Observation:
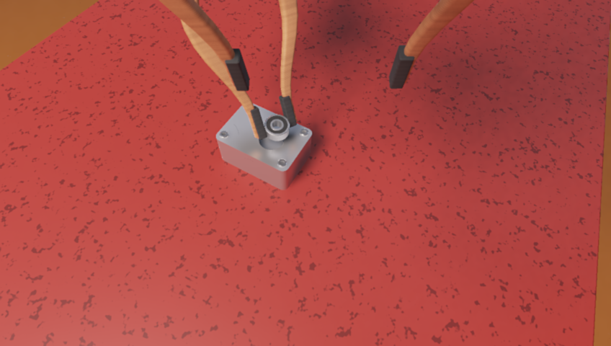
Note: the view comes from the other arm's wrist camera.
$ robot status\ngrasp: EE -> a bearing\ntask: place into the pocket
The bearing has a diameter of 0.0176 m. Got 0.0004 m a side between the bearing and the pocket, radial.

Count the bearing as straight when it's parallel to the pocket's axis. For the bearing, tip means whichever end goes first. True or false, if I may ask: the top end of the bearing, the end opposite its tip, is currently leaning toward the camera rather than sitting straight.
True
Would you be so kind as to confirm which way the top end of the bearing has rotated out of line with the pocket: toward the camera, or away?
Toward
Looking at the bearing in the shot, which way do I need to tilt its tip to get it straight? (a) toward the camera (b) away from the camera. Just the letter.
a
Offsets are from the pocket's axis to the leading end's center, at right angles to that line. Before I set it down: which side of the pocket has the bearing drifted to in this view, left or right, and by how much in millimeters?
Right, 4.3 millimeters
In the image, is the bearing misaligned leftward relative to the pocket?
No
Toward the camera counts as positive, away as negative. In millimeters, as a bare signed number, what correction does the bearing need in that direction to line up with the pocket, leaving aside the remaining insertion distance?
2.0
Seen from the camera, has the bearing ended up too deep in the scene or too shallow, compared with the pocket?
Too deep
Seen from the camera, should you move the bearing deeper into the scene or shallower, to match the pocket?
Shallower
